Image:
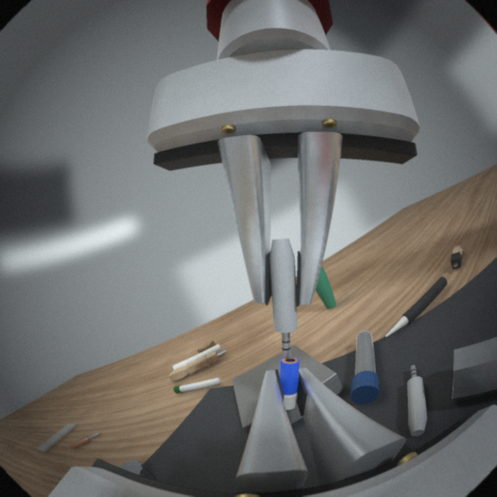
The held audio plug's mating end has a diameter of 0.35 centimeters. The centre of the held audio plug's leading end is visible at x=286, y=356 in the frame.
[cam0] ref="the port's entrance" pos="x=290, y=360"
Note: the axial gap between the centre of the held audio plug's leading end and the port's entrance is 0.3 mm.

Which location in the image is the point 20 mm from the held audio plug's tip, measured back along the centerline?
x=285, y=313
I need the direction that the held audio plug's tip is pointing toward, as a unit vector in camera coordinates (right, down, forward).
[0.08, 1.00, 0.03]
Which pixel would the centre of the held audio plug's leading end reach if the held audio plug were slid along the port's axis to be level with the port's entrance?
x=286, y=357
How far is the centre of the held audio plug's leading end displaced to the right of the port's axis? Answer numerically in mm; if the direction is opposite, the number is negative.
-1.6
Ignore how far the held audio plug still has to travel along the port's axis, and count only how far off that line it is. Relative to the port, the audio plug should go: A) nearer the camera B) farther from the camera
A
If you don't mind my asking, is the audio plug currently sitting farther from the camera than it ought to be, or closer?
farther
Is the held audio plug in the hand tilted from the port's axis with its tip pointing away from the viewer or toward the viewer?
Away
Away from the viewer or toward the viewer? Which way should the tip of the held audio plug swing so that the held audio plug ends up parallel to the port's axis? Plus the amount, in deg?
11° toward
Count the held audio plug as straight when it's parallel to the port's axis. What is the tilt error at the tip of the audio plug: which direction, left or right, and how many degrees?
Right, 3°
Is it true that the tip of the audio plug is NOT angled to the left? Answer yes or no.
yes
